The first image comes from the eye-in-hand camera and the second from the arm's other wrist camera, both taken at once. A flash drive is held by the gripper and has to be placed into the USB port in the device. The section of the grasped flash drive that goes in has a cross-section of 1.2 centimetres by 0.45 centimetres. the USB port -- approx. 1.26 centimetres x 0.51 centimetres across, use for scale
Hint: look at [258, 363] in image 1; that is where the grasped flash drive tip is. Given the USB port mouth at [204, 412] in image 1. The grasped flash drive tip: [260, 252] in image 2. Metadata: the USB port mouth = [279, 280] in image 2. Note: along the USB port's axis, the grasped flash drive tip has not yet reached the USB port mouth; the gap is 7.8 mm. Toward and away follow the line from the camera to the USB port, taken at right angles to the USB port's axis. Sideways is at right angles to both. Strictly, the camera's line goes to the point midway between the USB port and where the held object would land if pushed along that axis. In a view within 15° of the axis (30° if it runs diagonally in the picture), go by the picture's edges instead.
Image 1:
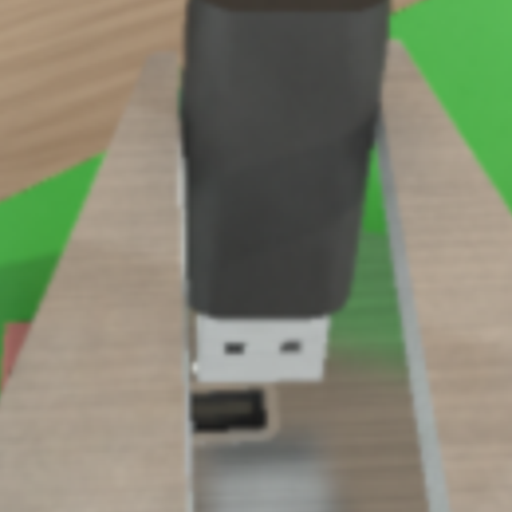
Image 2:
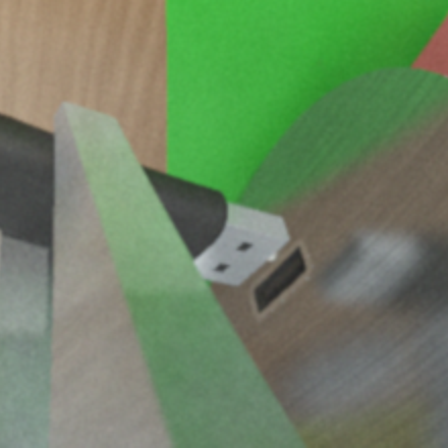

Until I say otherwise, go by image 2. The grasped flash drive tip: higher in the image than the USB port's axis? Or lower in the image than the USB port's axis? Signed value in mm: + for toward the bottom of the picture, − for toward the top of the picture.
-3.8
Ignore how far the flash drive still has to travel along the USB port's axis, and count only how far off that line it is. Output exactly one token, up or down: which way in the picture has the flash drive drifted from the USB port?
up
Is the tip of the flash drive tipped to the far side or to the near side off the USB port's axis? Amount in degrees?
4° to the far side
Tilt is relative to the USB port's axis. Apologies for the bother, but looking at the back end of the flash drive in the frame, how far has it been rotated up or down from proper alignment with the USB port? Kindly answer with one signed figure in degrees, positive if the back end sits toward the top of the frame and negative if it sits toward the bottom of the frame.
+2°
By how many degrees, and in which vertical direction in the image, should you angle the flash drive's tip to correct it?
2° up
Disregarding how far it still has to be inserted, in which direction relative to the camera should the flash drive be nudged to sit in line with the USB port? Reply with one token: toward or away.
away
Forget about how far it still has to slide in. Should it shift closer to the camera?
No
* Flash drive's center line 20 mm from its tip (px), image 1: [269, 230]
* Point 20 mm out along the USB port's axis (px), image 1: [194, 286]
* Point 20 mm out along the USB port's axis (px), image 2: [168, 260]
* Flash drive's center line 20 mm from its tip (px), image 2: [145, 222]
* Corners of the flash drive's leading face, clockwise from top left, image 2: [232, 263], [282, 216], [290, 240], [237, 286]
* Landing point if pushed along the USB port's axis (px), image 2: [301, 260]
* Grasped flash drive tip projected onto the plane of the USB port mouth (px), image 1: [260, 409]
